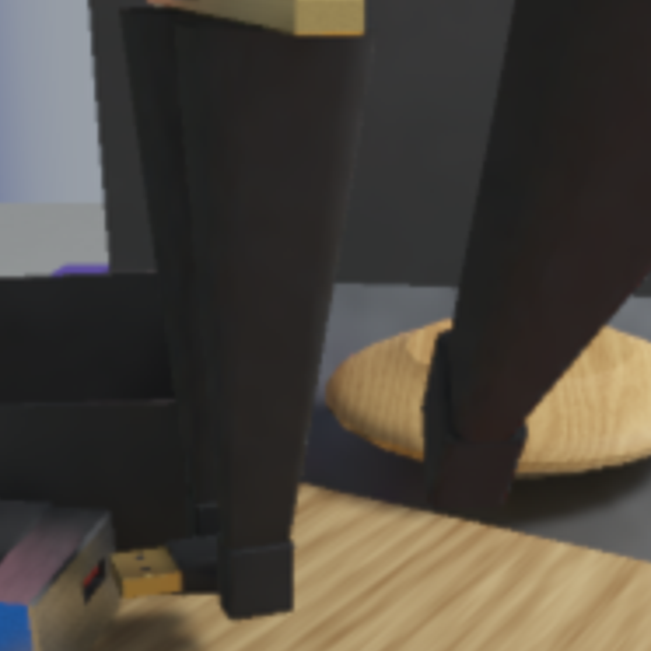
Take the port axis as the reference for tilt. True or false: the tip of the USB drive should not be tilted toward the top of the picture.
False

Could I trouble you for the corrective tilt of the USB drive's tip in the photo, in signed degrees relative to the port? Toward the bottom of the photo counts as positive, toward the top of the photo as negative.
-12°

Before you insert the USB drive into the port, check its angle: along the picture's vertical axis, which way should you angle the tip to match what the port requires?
Up

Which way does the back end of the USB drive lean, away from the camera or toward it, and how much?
Away from the camera, 31 degrees.

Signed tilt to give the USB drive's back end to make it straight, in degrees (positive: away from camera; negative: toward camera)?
-31°

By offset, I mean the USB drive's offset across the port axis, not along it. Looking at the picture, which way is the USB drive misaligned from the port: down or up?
Up
